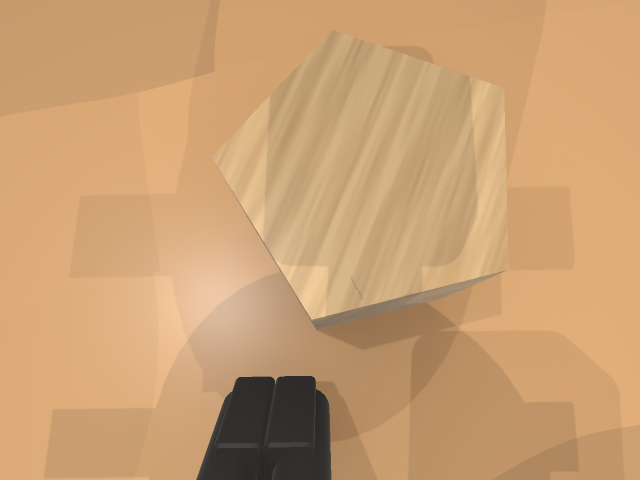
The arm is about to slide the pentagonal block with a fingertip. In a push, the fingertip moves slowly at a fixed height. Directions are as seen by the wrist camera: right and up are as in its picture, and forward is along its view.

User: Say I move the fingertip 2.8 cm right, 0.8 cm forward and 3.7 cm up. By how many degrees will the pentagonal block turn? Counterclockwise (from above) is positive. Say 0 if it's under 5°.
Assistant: 25
